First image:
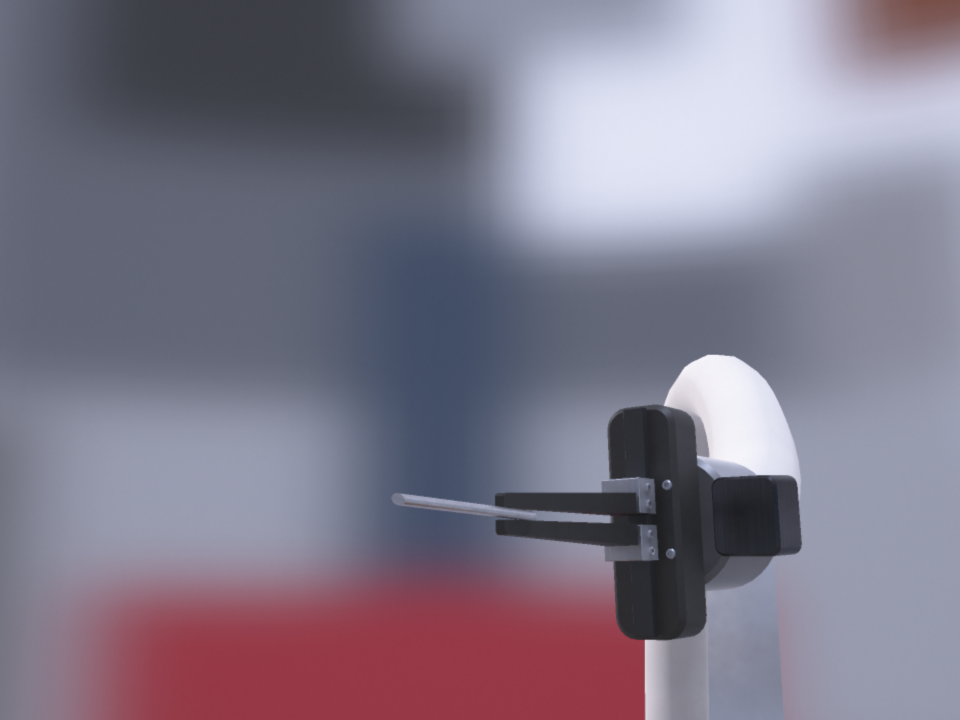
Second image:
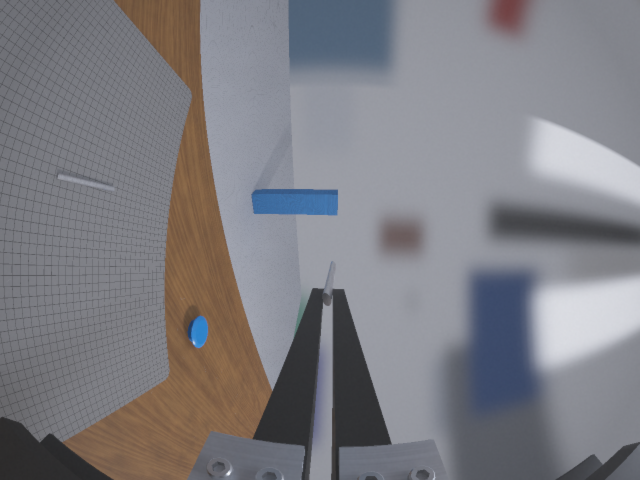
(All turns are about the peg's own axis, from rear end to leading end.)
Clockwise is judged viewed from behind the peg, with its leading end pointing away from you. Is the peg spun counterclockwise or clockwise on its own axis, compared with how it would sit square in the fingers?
counterclockwise
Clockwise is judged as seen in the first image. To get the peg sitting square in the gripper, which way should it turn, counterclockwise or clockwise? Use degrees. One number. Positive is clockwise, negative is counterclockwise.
-19
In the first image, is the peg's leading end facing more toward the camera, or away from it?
toward
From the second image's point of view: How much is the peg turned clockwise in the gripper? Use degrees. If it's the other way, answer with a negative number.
-19
